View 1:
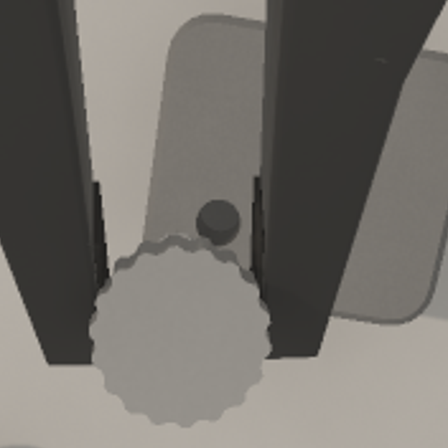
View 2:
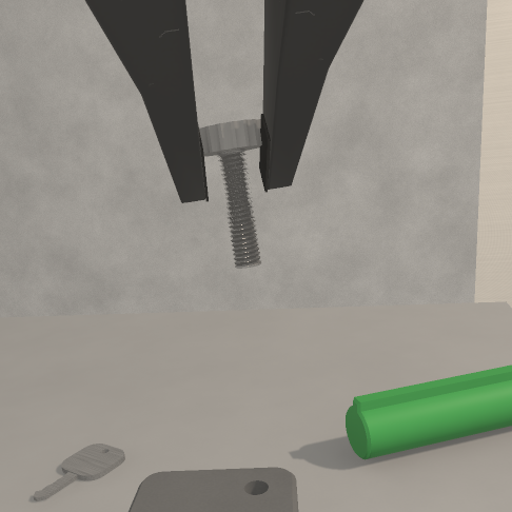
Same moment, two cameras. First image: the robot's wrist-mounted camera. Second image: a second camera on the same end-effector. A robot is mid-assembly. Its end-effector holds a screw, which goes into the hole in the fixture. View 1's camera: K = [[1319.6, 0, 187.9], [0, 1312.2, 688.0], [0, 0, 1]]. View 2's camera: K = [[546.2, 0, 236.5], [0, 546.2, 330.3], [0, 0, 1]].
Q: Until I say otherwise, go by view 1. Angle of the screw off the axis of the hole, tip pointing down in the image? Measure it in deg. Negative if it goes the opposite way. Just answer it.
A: -3
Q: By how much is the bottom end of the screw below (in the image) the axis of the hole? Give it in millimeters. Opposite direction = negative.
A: -4.0
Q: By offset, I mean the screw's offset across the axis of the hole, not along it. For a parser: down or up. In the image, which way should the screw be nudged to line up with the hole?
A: down
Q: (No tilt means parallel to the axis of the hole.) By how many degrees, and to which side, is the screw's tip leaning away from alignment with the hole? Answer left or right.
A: 3 degrees, left
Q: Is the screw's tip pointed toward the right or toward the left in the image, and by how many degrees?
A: Toward the left, 3°
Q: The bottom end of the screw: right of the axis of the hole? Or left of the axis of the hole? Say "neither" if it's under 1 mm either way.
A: Left
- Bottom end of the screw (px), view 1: (178, 263)
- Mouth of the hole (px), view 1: (218, 223)
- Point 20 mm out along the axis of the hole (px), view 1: (215, 237)
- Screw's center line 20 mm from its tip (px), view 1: (179, 299)
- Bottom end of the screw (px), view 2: (248, 265)
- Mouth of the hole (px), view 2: (256, 487)
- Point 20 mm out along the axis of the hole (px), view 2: (251, 434)
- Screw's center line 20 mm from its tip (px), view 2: (237, 194)
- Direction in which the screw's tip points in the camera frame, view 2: [0.15, 0.96, 0.25]
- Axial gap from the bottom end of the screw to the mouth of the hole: 75.9 mm
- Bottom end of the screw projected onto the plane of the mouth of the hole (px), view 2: (268, 493)
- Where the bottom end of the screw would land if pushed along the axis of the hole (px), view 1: (198, 199)
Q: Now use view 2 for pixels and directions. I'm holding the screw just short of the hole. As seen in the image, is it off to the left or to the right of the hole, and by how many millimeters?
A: To the right, 3.8 mm
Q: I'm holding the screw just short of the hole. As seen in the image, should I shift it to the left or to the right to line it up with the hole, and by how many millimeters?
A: To the left, 3.8 mm
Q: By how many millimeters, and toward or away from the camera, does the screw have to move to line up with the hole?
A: 3.8 mm away from the camera.
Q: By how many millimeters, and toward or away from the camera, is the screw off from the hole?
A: 3.8 mm toward the camera.
